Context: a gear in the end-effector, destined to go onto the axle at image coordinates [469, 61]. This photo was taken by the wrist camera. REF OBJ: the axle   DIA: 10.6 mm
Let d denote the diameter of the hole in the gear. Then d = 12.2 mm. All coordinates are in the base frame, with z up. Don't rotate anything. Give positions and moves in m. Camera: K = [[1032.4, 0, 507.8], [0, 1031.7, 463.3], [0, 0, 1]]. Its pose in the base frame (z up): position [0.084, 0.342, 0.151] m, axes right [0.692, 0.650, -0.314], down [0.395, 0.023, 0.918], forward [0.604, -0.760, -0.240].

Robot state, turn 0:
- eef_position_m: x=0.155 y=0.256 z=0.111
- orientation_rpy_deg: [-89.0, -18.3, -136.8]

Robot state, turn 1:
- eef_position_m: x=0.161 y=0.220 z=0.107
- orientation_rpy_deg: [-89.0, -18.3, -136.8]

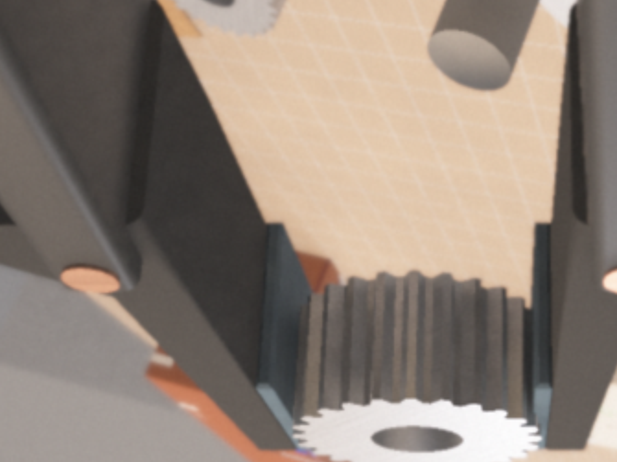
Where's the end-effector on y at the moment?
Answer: 0.220
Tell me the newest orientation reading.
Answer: [-89.0, -18.3, -136.8]
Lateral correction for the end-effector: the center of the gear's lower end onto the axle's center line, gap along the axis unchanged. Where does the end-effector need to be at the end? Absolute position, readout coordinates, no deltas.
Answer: x=0.145 y=0.237 z=0.107
